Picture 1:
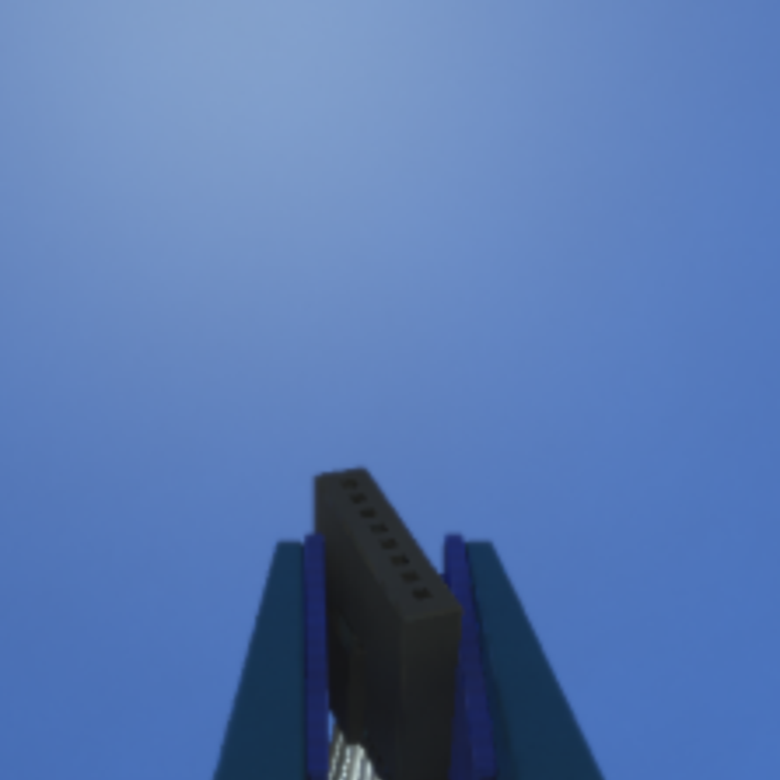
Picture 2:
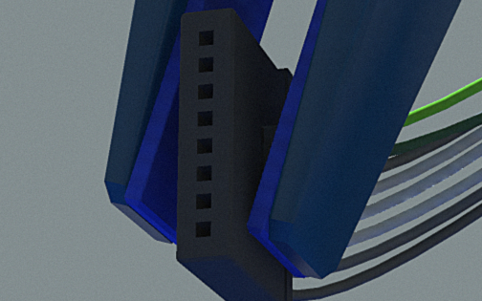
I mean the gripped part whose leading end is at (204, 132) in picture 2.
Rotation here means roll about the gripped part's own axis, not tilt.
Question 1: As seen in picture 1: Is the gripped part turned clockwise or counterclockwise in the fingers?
counterclockwise
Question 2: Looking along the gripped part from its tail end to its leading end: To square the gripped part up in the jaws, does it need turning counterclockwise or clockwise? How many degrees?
counterclockwise, 17 degrees
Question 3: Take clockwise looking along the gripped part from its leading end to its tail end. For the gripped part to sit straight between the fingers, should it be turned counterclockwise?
no
